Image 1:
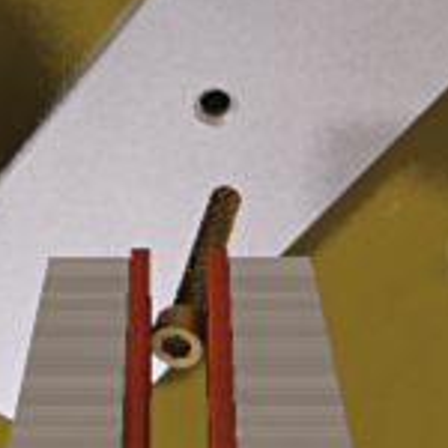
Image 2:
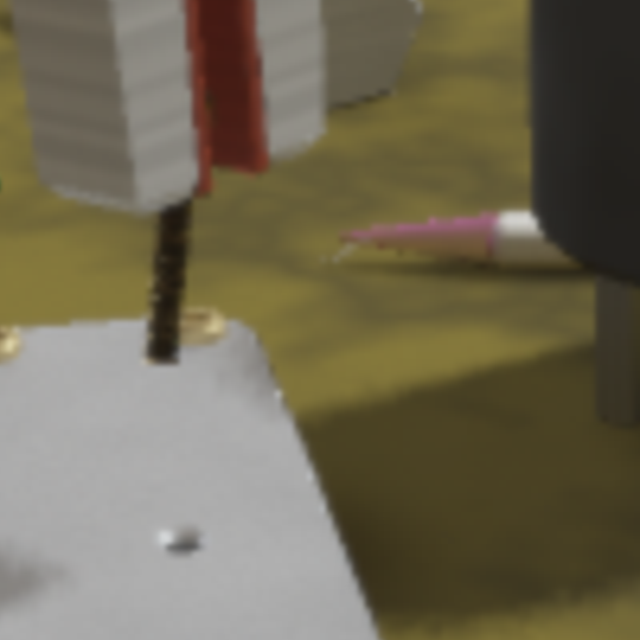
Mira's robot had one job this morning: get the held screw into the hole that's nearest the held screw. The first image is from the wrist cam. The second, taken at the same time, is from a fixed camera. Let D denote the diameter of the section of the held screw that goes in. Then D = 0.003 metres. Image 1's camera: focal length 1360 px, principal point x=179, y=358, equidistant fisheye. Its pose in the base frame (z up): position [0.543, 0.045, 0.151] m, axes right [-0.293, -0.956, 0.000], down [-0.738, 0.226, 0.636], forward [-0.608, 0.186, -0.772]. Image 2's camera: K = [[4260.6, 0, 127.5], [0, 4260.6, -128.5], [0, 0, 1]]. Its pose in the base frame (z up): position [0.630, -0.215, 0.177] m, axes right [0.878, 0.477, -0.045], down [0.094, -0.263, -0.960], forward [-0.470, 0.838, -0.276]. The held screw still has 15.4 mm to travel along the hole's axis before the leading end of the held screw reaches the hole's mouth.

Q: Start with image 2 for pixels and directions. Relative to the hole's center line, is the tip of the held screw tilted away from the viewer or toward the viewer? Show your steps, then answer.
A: If it were straight, the held screw would be seen about 67° from end-on
It's seen about 77° from end-on
Its back end leans 77 - 67 = 10° away from the viewer, so its tip points toward the viewer
Final answer: Toward
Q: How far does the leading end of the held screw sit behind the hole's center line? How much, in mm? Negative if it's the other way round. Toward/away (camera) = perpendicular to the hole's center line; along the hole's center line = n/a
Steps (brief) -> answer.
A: Image 2: tip at x=160, y=361, hole at x=182, y=540
Image 1: tip at x=226, y=197, hole at x=215, y=107
Let g be the gap along the axis, d the offset away from image 2's camera, and s the offset to the right in image 2
s ≈ -1.1 mm
In image 2 it looks 14.1 mm out along the axis: 0.91 g + 0.42 d = 14.1
In image 1 it looks 0.6 mm across the axis (right is positive): -0.73 d - 0.68 s = 0.6
Solving: g = 15.4 mm, d = 0.2 mm
Final answer: +0.2
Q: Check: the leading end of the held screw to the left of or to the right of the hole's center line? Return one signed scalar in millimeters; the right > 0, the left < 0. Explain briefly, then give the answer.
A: Tip at x=160, y=361, hole at x=182, y=540
Gap along the axis ≈ 15.4 mm
Pushed straight in, it lands at x=168, y=539
Its miss has a component of 14.1 px to the left
Scale that way ≈ 12.41 px/mm
Offset = 14.1 / 12.41 = 1.1 mm
Final answer: -1.1
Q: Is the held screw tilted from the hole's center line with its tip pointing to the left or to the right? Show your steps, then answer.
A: Tip at x=160, y=361
10 mm back along its center line: x=172, y=239
If it were straight, that would be at x=154, y=244
The difference has a component of 17.5 px to the right
At about 12.63 px/mm, that's 17.5 / 12.63 = 1.4 mm
Its back end leans asin(1.4 / 10) = 8° that way, so its tip points to the left
Final answer: Left
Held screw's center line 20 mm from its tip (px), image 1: x=180, y=333
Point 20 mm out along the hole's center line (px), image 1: x=221, y=216
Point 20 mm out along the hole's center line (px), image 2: x=172, y=309
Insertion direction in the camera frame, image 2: [0.04, 0.96, 0.28]
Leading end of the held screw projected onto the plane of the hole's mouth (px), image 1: x=221, y=115
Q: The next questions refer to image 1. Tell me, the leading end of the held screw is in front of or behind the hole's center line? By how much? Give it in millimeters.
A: Behind, 1.0 mm
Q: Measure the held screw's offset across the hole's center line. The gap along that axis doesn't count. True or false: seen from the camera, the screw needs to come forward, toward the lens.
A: True
